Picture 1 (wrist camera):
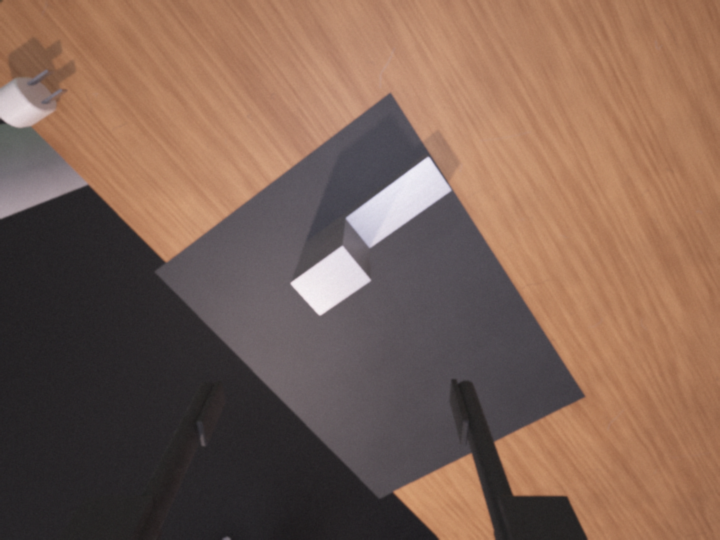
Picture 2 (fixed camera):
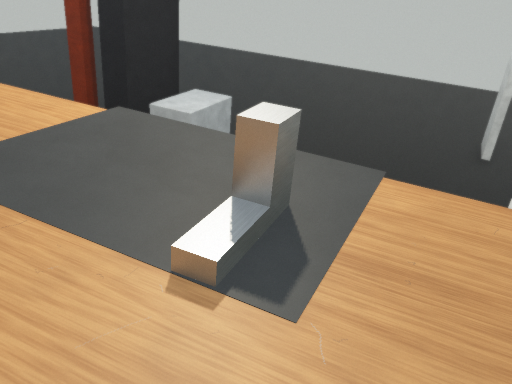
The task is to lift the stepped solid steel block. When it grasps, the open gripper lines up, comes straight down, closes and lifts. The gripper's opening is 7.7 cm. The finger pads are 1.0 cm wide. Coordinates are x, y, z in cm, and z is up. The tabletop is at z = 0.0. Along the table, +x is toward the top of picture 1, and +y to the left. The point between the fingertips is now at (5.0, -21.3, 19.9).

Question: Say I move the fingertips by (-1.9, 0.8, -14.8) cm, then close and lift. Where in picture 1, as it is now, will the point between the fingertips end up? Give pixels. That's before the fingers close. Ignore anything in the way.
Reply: (336, 267)

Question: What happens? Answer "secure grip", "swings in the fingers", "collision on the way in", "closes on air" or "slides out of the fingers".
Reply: secure grip

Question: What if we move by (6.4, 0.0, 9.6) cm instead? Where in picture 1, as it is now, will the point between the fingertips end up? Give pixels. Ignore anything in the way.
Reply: (253, 536)

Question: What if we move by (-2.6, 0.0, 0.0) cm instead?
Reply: (338, 446)

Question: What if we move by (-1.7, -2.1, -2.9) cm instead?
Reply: (390, 377)

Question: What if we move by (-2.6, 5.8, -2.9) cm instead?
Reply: (206, 394)
